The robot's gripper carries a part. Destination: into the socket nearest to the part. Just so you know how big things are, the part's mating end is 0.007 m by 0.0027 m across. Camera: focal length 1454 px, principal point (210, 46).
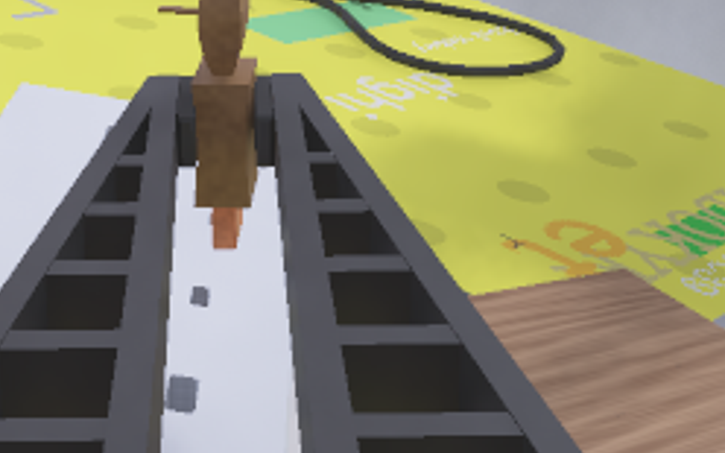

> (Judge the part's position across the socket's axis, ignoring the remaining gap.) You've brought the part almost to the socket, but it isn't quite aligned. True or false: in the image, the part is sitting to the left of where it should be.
False

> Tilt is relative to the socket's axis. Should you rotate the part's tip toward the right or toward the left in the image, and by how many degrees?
Toward the left, 10°

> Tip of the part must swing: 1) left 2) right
1

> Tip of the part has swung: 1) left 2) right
2
